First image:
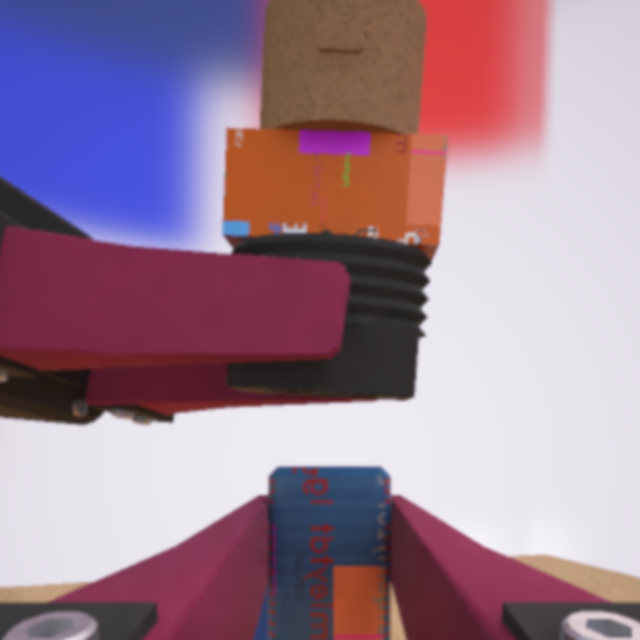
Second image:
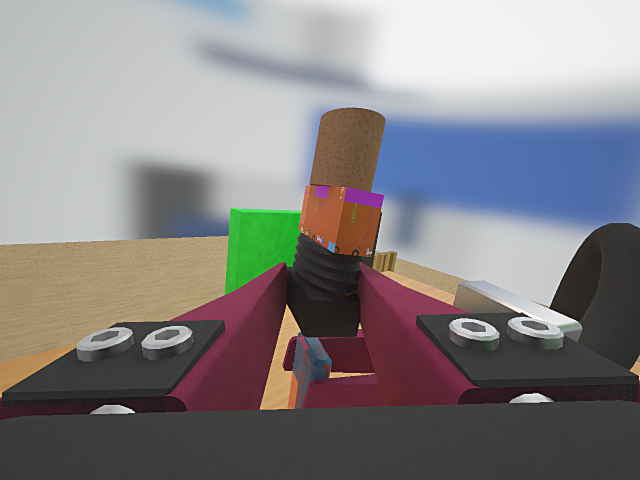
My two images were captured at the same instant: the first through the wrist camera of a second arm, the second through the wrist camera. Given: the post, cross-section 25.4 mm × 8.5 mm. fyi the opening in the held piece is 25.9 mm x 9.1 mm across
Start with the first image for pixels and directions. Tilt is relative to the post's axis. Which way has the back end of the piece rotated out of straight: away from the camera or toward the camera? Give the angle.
Toward the camera, 3.7°

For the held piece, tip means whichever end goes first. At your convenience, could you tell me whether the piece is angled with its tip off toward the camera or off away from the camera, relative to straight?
Away

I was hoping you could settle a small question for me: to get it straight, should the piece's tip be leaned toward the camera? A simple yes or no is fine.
Yes

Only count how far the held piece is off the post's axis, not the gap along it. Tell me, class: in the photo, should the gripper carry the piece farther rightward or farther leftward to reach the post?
It should carry it farther rightward.

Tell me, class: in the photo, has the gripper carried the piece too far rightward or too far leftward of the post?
It has carried it too far leftward.

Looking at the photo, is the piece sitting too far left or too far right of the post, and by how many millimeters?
Too far left, 1.4 mm

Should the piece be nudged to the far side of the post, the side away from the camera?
No

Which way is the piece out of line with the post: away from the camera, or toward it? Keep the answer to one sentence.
It is out of line away from the camera.

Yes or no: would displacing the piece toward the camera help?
Yes

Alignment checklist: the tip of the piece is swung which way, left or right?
left
